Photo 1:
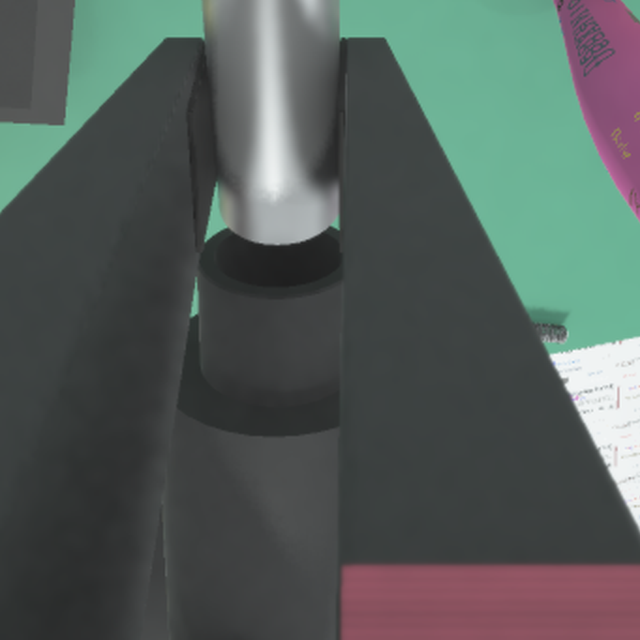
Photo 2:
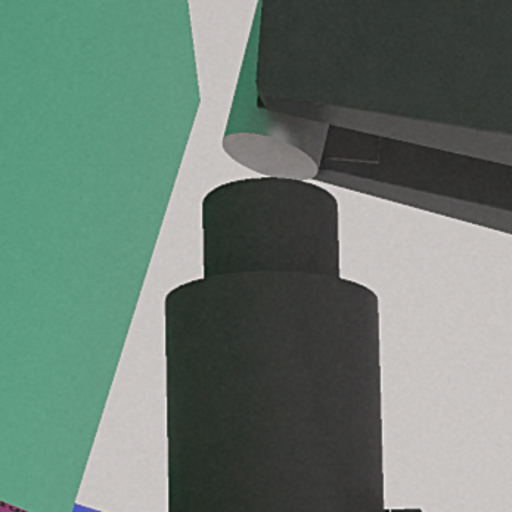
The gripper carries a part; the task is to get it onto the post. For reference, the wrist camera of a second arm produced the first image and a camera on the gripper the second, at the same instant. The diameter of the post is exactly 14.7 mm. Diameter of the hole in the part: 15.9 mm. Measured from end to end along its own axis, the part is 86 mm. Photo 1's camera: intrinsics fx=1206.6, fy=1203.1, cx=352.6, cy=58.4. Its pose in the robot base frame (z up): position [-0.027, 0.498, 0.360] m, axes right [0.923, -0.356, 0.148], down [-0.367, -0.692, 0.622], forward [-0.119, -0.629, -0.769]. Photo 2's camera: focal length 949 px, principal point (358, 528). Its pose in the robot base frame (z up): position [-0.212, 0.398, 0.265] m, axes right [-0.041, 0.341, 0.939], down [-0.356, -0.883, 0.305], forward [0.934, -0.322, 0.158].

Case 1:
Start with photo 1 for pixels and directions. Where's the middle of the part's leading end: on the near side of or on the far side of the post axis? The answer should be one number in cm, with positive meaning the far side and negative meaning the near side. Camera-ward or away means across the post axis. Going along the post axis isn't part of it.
-0.18
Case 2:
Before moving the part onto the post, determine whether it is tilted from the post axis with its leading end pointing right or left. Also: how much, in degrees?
Right, 1.9°
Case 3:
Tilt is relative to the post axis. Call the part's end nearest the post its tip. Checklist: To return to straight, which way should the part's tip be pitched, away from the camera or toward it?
The tip should be pitched 15.1° toward the camera.
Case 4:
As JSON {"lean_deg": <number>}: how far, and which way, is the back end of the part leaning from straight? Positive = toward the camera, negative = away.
{"lean_deg": 15.1}
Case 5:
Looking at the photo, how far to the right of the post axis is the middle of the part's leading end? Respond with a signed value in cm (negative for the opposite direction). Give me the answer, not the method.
-0.04
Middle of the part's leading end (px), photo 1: (279, 254)
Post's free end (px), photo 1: (280, 202)
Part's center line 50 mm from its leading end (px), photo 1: (282, 576)
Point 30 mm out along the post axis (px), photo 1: (287, 368)
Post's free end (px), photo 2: (269, 157)
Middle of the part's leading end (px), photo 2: (270, 204)
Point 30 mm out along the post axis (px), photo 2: (221, 351)
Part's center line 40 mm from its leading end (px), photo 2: (276, 471)
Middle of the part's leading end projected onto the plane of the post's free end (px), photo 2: (281, 159)
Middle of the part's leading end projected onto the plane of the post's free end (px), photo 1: (277, 212)
